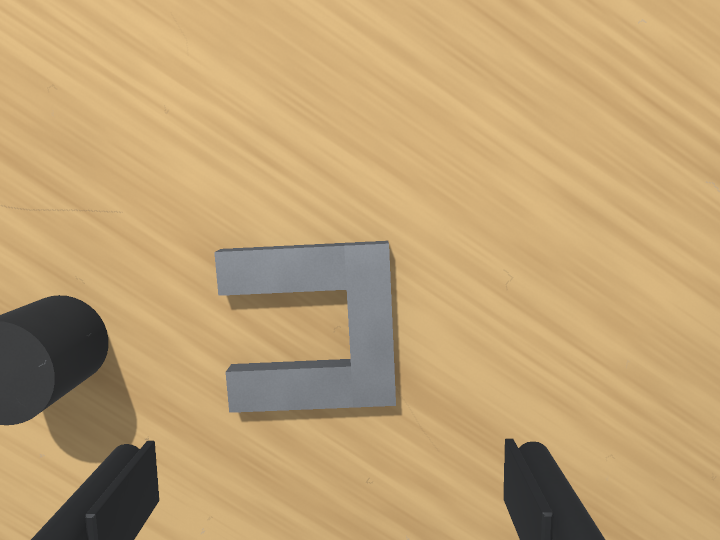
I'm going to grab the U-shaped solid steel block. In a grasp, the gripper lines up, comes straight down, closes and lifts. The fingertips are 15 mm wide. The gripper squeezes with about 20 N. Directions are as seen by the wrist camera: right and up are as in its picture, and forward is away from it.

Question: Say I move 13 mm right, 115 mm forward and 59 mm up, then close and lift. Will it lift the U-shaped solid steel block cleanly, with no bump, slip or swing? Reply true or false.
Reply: false
